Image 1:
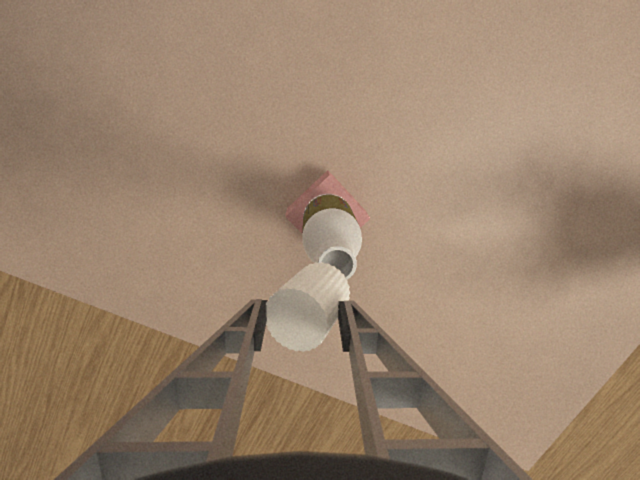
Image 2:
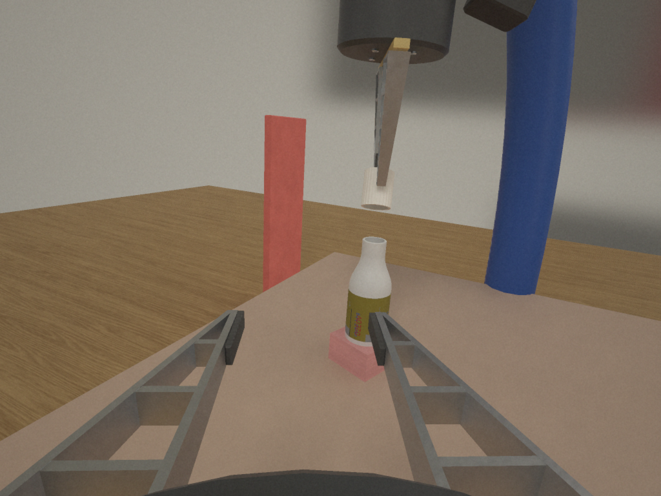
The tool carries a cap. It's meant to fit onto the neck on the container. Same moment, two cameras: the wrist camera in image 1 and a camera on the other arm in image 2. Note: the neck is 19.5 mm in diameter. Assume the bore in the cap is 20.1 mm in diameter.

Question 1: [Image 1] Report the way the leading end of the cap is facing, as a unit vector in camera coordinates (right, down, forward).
[0.32, -0.24, 0.92]

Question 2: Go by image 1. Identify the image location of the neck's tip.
[337, 265]

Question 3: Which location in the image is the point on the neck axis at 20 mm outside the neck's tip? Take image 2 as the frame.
[377, 215]

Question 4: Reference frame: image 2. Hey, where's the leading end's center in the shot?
[375, 207]

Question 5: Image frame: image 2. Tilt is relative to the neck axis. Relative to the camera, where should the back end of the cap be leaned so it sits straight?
Toward the camera

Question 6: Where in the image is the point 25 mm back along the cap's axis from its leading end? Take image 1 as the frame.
[299, 315]

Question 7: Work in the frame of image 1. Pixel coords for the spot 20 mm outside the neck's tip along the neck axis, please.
[340, 282]

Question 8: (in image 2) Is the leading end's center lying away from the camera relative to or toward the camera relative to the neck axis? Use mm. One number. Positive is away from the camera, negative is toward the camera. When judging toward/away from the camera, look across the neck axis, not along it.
8.1

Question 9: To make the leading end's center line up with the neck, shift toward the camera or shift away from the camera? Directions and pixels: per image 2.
toward

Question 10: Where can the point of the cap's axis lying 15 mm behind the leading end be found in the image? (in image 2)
[377, 189]

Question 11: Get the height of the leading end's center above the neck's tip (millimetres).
25.1 mm

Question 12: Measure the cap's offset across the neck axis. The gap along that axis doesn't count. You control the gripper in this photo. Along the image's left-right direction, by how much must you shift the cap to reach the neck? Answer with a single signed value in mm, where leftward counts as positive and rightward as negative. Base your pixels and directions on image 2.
-1.6 mm

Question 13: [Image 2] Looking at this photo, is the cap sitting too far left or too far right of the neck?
It's sitting too far left.

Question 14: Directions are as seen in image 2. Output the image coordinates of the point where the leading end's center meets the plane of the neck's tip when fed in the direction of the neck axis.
[372, 237]

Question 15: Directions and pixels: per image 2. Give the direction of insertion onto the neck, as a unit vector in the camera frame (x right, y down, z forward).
[-0.06, 0.96, 0.29]

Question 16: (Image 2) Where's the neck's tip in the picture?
[374, 239]

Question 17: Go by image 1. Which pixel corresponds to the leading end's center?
[322, 289]

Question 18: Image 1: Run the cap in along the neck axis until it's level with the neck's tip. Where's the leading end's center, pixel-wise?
[320, 266]
